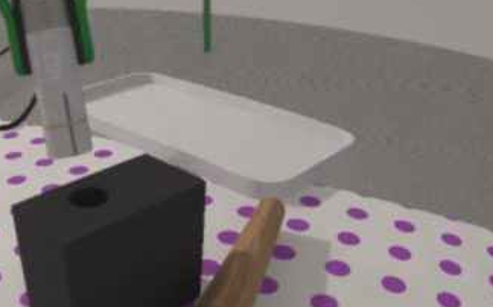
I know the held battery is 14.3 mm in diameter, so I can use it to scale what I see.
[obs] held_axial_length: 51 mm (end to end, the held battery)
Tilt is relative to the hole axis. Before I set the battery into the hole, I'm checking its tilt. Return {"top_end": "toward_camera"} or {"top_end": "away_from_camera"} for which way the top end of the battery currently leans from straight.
{"top_end": "away_from_camera"}
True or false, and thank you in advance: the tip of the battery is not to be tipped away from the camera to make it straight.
False
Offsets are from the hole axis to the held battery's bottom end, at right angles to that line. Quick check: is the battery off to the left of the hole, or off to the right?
It's off to the left.
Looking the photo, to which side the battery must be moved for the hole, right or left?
Right
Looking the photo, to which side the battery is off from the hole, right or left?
Left
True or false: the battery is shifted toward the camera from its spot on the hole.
True
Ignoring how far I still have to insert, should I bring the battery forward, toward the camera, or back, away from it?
I should bring it back.
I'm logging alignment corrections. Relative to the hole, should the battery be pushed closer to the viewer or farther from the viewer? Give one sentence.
It should be pushed farther from the viewer.
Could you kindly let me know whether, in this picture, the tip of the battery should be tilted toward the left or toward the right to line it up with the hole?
The tip should be tilted toward the left.
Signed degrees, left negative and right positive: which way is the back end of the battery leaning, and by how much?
-5°
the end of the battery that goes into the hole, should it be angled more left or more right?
left
